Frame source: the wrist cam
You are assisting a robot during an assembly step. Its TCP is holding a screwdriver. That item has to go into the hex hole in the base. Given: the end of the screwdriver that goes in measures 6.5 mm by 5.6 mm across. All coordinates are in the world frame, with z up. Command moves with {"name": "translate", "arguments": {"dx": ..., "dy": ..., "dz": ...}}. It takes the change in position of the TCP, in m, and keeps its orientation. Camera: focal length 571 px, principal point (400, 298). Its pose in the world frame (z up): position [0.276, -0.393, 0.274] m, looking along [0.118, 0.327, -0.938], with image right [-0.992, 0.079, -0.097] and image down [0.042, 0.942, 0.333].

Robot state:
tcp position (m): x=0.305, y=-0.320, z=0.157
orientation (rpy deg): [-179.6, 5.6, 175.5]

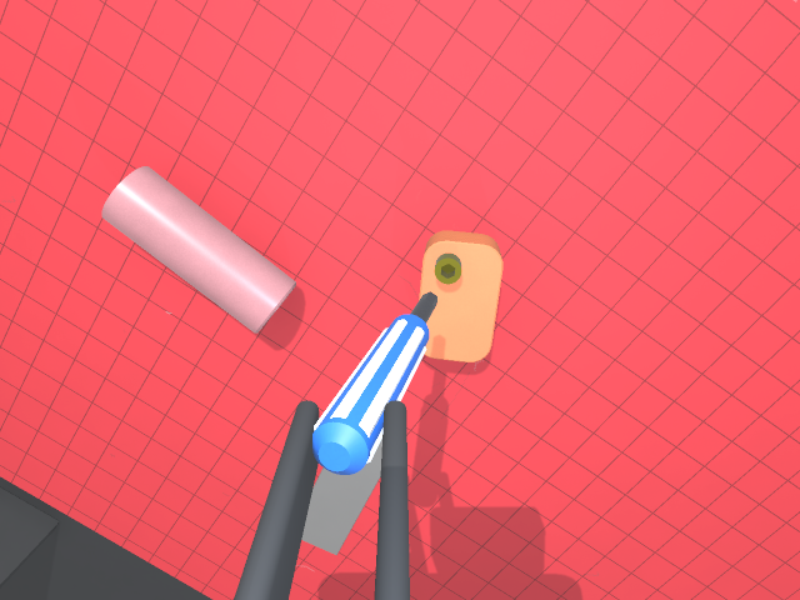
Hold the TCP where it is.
{"name": "translate", "arguments": {"dx": 0.000, "dy": 0.000, "dz": 0.000}}
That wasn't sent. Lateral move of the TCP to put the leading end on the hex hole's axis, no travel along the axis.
{"name": "translate", "arguments": {"dx": -0.006, "dy": 0.000, "dz": 0.000}}
